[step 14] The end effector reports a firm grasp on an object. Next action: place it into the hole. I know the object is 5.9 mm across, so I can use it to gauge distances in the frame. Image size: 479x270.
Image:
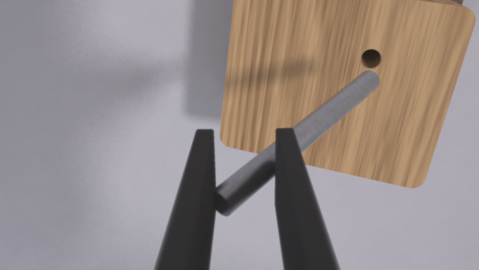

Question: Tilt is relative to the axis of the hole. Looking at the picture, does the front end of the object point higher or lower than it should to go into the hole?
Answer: higher

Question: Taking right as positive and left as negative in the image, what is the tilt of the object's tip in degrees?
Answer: 27°

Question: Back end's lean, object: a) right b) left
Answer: b

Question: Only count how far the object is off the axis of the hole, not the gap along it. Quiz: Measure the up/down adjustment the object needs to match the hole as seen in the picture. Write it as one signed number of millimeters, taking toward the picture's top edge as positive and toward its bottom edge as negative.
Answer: +1.1 mm
